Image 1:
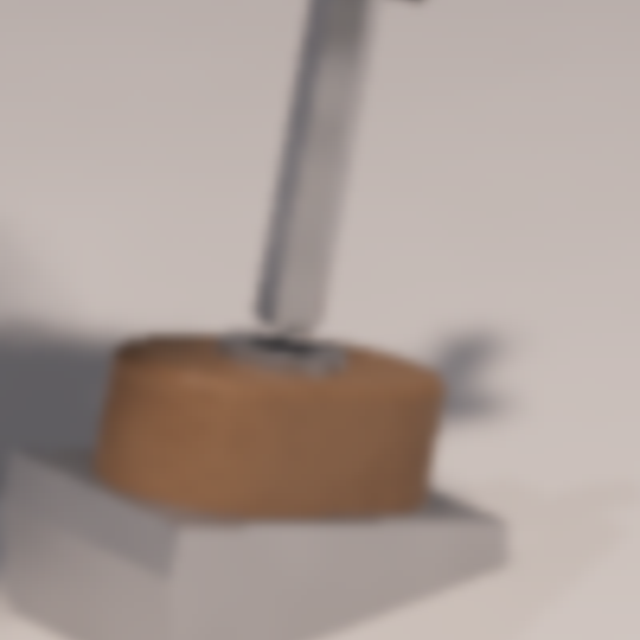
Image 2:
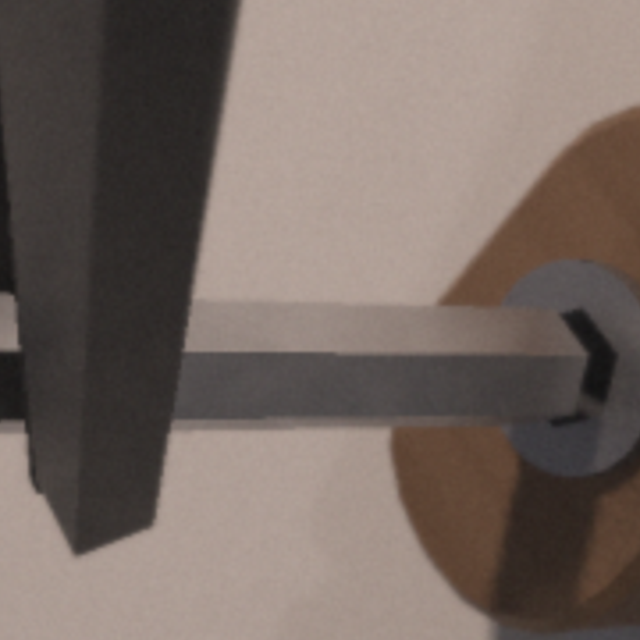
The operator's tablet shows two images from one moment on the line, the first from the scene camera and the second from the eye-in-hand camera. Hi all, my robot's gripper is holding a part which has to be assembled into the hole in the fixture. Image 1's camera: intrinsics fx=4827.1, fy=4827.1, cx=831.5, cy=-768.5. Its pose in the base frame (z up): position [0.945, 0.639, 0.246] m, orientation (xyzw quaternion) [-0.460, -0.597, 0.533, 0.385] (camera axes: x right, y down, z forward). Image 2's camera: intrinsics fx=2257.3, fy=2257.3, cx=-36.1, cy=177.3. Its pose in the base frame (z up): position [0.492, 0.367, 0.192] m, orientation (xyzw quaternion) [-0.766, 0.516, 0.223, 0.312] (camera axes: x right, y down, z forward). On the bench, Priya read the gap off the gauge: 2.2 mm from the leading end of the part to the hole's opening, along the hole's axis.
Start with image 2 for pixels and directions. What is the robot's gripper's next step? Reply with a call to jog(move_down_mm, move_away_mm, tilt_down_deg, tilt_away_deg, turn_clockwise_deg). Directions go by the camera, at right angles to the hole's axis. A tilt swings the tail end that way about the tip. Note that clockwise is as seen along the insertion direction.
jog(0.0, 0.0, 0, 0, 0)
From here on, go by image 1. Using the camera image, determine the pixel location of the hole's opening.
[282, 345]
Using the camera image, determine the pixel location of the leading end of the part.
[286, 325]
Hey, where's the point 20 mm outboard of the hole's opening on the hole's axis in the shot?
[316, 158]
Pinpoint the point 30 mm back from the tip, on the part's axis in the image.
[337, 44]
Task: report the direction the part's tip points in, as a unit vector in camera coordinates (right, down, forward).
[-0.17, 0.98, -0.06]
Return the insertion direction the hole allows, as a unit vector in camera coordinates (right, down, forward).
[-0.17, 0.98, -0.06]
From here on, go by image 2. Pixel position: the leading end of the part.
[545, 367]
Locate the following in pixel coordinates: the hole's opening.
[568, 367]
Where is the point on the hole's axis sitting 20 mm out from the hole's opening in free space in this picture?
[341, 366]
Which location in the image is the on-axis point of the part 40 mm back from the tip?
[39, 365]
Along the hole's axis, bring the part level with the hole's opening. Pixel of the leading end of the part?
[567, 367]
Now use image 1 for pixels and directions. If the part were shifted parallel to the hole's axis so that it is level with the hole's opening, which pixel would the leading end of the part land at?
[282, 346]
